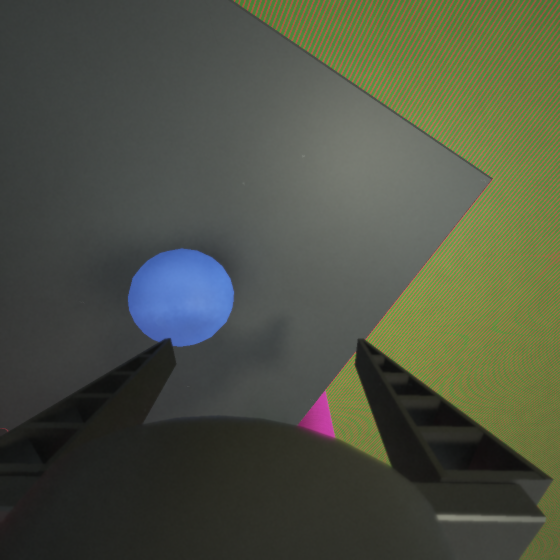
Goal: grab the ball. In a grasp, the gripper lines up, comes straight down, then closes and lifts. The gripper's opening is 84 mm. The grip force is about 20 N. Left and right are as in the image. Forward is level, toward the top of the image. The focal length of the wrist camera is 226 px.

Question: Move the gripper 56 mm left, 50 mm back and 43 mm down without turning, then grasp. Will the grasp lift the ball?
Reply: No.
